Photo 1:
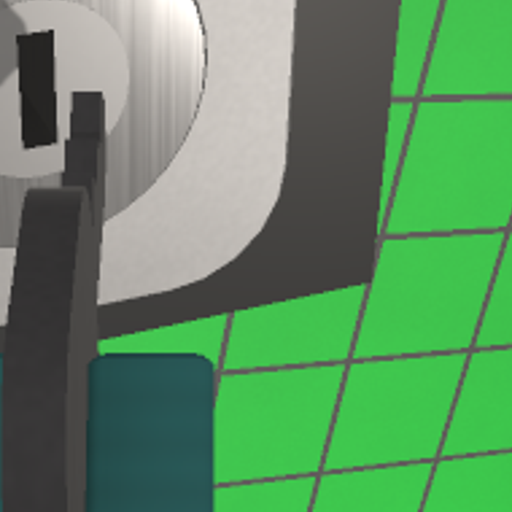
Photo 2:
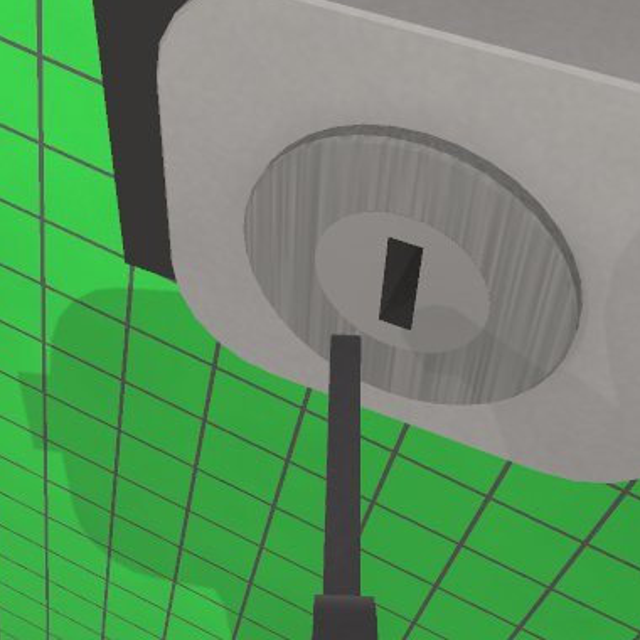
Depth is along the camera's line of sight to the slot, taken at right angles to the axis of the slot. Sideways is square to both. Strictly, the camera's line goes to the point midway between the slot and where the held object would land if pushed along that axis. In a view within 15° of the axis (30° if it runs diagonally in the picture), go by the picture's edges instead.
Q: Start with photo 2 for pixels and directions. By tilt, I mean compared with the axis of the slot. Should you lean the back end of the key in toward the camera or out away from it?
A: away

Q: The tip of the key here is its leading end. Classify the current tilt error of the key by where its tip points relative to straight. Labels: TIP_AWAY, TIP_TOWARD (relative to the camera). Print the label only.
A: TIP_AWAY

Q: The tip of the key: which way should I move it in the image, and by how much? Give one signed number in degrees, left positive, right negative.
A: -20.5°

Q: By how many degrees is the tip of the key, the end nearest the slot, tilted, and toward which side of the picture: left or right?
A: 20.5° to the left

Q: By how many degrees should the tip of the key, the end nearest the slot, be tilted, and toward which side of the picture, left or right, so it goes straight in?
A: 20.5° to the right

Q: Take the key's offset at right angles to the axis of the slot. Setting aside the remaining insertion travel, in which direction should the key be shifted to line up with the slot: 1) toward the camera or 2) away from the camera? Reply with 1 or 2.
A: 1

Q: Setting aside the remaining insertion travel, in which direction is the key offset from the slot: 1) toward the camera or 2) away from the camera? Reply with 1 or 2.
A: 2

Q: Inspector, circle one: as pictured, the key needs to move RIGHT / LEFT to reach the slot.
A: Right

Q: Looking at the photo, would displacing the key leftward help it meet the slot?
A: No
